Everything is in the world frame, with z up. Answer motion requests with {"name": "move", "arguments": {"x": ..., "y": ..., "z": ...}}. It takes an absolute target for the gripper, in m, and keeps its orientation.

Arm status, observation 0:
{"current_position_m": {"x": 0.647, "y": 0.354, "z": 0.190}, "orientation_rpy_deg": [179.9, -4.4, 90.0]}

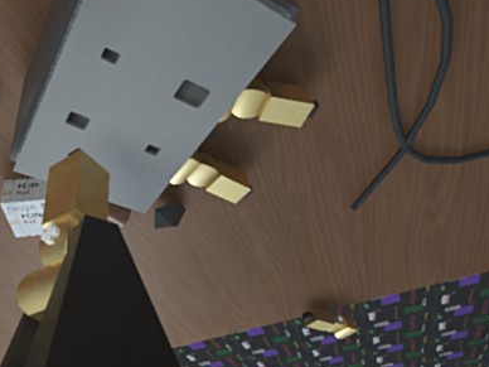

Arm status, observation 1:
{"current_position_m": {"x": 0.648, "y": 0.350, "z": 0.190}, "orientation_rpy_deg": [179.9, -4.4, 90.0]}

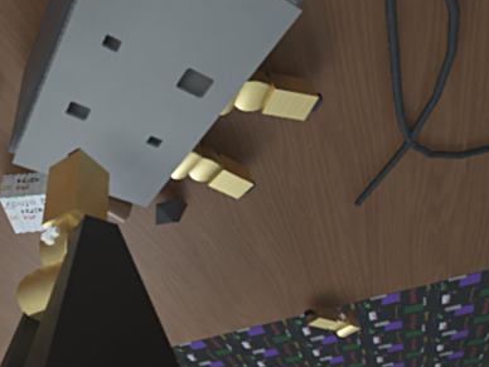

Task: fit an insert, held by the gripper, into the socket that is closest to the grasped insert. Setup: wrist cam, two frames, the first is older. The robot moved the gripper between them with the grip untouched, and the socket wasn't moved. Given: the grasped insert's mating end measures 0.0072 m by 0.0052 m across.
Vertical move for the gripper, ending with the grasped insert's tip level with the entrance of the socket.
{"name": "move", "arguments": {"x": 0.648, "y": 0.350, "z": 0.168}}
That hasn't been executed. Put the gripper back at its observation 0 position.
{"name": "move", "arguments": {"x": 0.647, "y": 0.354, "z": 0.190}}
